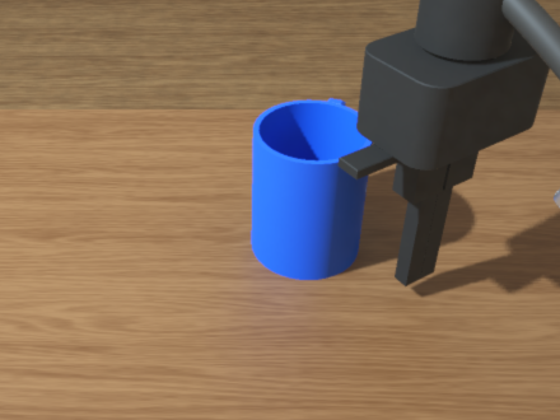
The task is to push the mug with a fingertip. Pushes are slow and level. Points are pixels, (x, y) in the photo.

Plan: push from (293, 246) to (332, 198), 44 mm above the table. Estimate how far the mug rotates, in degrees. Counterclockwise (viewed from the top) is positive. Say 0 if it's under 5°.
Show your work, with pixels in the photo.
In the photo, it goes mostly up.
The center of mass is at (310, 192).
The push's line passes right of the center of mass.
Pushing up, right of the center of mass, turns it counterclockwise.
Answer: 35
